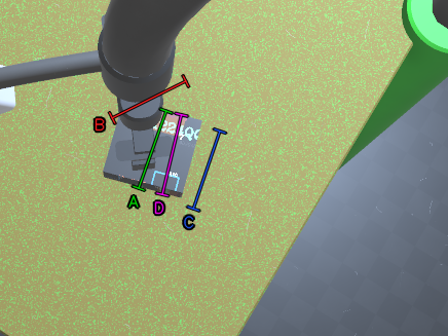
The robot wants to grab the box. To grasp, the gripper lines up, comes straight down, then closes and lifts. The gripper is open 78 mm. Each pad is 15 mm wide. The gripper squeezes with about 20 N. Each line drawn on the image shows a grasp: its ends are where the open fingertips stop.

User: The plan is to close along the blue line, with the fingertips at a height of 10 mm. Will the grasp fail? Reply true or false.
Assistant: true
